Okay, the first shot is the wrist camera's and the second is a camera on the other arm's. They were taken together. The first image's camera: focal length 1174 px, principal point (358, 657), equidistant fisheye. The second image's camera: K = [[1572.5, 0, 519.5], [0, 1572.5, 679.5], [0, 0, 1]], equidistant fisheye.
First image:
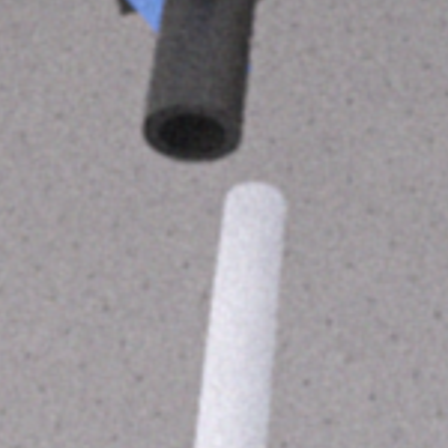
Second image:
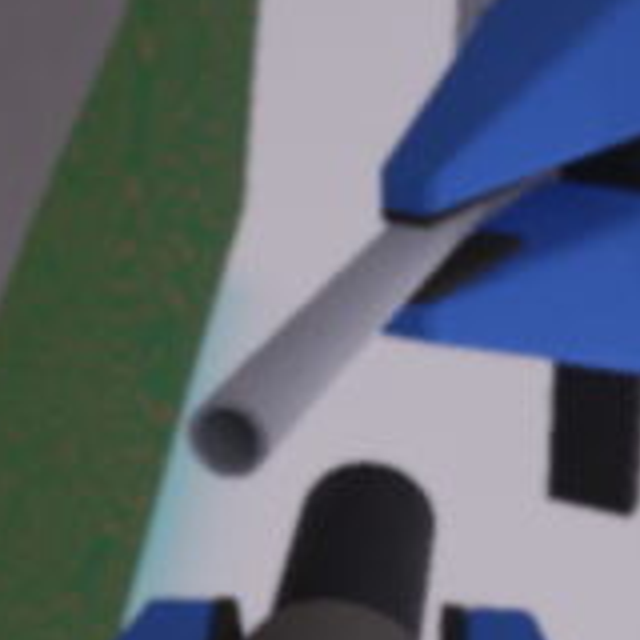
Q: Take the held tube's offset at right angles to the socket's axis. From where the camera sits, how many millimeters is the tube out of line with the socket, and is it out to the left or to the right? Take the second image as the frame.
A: 13.5 mm, to the left
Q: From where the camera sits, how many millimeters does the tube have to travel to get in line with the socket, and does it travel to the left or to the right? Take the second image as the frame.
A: 13.5 mm, to the right
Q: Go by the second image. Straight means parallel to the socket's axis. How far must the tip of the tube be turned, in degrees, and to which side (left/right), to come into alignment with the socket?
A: 11 degrees, right
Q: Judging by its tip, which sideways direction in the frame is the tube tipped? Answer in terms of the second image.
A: Left
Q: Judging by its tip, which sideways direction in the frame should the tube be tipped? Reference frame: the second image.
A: Right
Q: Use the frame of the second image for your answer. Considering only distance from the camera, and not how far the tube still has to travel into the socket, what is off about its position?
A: It is too close to the camera
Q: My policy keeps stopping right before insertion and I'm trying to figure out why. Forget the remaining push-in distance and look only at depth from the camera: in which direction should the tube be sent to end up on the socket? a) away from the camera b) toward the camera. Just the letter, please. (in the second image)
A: a
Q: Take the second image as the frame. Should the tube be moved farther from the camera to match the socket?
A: Yes
